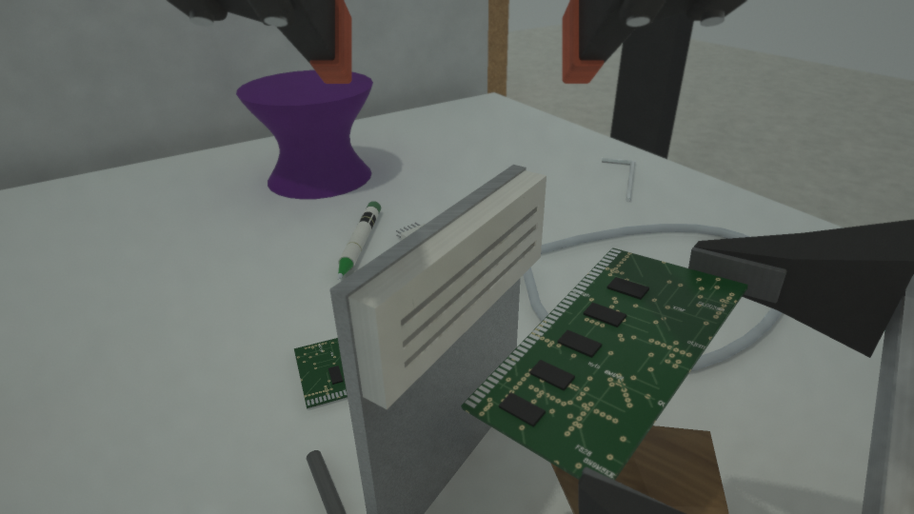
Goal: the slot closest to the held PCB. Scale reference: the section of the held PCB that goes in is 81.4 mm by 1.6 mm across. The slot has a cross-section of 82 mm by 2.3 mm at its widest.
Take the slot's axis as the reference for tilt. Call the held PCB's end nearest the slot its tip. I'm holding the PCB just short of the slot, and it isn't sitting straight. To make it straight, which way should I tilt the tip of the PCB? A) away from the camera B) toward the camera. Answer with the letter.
B
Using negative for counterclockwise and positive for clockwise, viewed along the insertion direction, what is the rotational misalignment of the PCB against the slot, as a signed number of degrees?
-11°
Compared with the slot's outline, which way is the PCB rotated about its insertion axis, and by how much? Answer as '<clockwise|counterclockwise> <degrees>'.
counterclockwise 11
